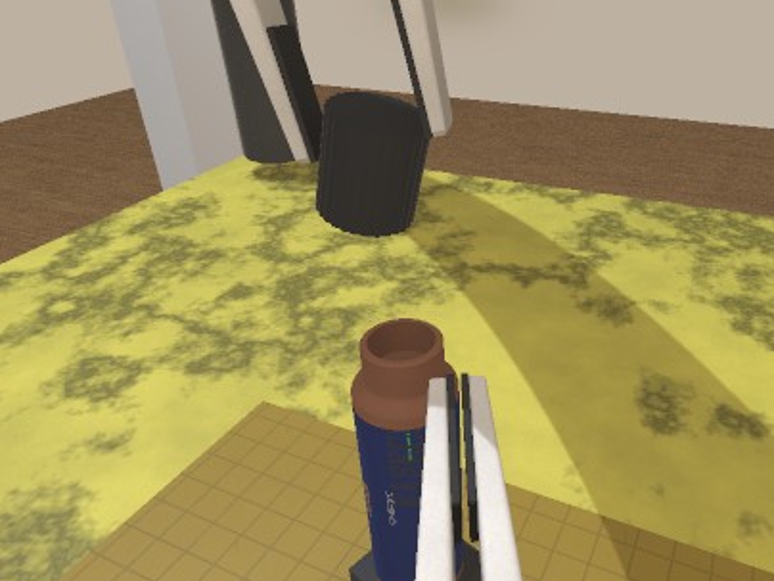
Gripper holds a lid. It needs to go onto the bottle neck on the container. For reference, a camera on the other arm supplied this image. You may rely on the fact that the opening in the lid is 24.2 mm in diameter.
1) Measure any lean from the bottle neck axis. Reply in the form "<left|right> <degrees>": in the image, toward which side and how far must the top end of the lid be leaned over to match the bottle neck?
left 12
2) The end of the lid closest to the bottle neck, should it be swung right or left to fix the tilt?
It should be swung right.
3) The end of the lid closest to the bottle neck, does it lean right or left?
It leans left.
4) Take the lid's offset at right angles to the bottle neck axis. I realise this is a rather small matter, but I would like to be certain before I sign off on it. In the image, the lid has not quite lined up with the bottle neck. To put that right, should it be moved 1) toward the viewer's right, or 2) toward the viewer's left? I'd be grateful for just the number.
1
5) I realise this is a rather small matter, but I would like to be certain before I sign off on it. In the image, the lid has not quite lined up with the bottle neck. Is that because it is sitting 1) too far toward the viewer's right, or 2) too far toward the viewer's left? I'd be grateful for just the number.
2
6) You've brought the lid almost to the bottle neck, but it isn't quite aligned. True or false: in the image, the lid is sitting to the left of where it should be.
True
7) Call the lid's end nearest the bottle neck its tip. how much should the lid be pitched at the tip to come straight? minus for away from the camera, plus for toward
+9°
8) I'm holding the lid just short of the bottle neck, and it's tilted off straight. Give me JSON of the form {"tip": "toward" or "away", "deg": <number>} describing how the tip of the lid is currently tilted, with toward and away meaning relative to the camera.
{"tip": "away", "deg": 9}
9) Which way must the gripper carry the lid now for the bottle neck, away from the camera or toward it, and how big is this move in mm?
Toward the camera, 29.3 mm.
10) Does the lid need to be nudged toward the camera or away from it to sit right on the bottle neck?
Toward it
